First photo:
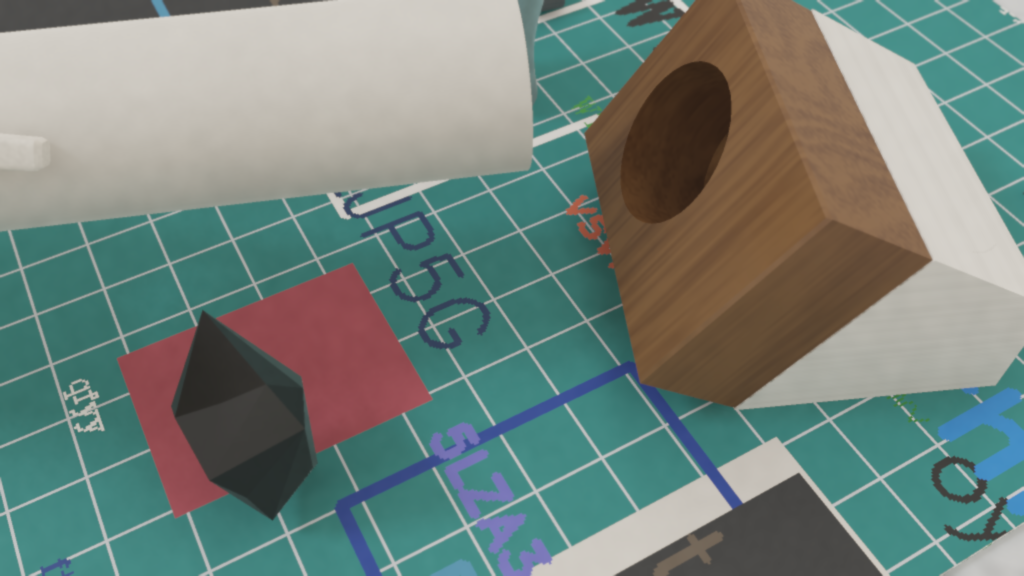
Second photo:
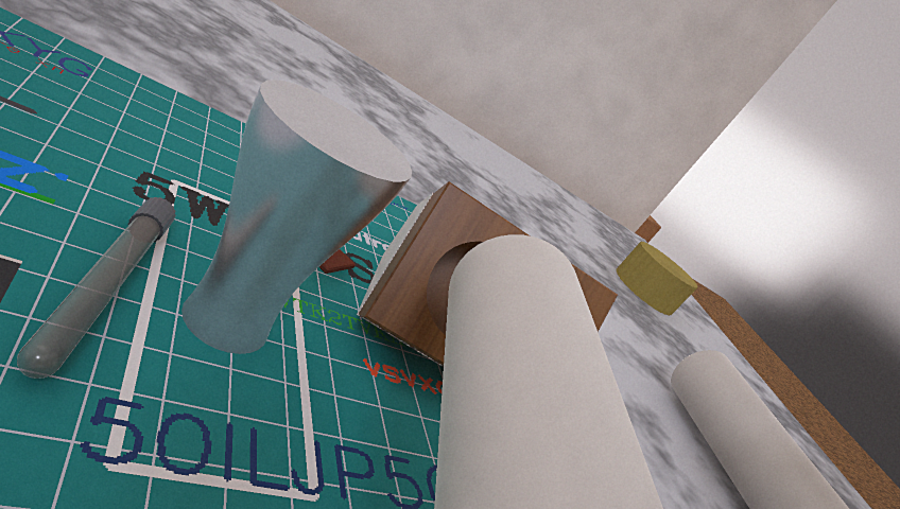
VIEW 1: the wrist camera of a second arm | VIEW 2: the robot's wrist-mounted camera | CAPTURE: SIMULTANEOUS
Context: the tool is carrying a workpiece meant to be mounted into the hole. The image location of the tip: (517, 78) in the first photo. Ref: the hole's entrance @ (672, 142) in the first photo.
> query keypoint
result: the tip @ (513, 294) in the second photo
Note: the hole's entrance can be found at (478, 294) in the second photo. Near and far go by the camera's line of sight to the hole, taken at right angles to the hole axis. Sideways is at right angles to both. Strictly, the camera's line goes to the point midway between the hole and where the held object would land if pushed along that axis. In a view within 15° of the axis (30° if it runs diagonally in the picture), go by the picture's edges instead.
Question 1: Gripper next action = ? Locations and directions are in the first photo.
Swing the workpiece's rear end 28 degrees toward the top of the picture and 16 degrees toward the viewer, pivoting on its tip. Shift the workpiece 1.1 mm toward the viewer. Then slide it straight in.
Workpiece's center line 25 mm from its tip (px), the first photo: (389, 92)
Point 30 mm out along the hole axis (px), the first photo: (555, 94)
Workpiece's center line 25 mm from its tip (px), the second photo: (520, 344)
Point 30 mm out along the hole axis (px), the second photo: (507, 294)
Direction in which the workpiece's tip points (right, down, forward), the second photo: [0.03, -0.41, 0.91]
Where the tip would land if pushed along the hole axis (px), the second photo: (475, 294)
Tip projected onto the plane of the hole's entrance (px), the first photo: (669, 141)
